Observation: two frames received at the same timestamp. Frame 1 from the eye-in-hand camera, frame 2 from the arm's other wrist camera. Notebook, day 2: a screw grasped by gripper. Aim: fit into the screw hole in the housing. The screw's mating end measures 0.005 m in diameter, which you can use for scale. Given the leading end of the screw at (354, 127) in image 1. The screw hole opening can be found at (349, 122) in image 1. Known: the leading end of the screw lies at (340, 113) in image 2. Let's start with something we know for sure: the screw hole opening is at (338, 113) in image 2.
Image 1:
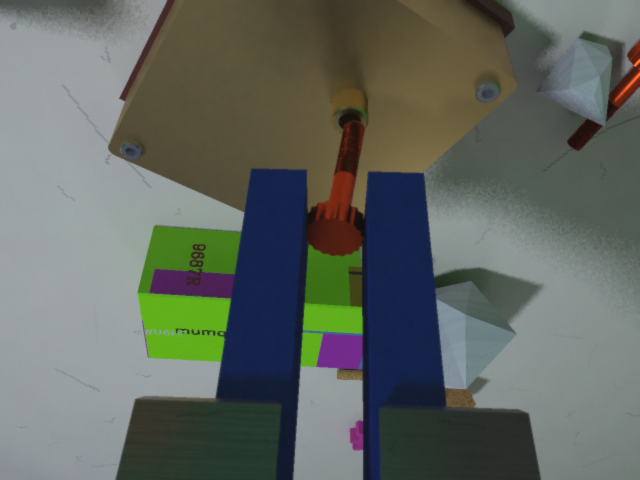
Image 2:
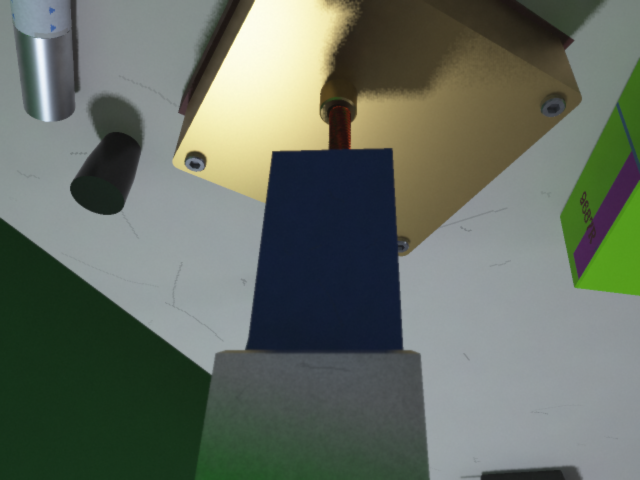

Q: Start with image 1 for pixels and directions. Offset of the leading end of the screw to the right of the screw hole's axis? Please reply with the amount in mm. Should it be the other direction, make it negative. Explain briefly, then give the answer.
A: Tip at (354, 127), screw hole at (349, 122)
Gap along the axis ≈ 1.4 mm
Pushed straight in, it lands at (354, 123)
Its miss has a component of 4.7 px right
Scale that way ≈ 4.29 px/mm
Offset = 4.7 / 4.29 = 1.1 mm
=> 1.1
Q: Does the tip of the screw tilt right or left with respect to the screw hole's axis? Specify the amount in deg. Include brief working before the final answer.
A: Tip at (354, 127)
30 mm back along its center line: (335, 225)
If it were straight, that would be at (353, 226)
The difference has a component of 18.1 px left
At about 4.97 px/mm, that's 18.1 / 4.97 = 3.6 mm
Its tail end leans asin(3.6 / 30) = 7° that way, so its tip points right
=> 7° right
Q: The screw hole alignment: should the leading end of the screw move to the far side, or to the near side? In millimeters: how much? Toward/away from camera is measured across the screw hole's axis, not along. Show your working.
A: Image 1: tip at (354, 127), screw hole at (349, 122)
Image 2: tip at (340, 113), screw hole at (338, 113)
Let g be the gap along the axis, d the offset away from image 1's camera, and s the offset to the right in image 1
s ≈ 1.1 mm
In image 1 it looks 1.3 mm out along the axis: 0.64 g + 0.77 d = 1.3
In image 2 it looks 0.4 mm across the axis (right is positive): 0.99 d - 0.1 s = 0.4
Solving: g = 1.4 mm, d = 0.5 mm
=> 0.5 mm to the near side
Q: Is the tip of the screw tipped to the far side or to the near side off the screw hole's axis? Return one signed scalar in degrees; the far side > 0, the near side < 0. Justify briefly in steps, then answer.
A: Tip at (354, 127)
30 mm back along its center line: (335, 225)
If it were straight, that would be at (353, 226)
The difference has a component of 0.1 px to the far side
At about 3.22 px/mm, that's 0.1 / 3.22 = 0.0 mm
Its tail end leans asin(0.0 / 30) = 0° that way
=> 0
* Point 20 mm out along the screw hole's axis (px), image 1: (348, 183)
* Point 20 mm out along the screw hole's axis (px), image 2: (336, 174)
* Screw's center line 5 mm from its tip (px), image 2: (339, 129)
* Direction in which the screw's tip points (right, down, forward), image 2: [0.02, -0.85, 0.53]
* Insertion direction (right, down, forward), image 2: [0.04, -0.78, 0.63]
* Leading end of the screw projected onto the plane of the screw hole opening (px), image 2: (340, 109)
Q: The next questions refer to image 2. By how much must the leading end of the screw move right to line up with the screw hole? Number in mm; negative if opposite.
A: -0.4
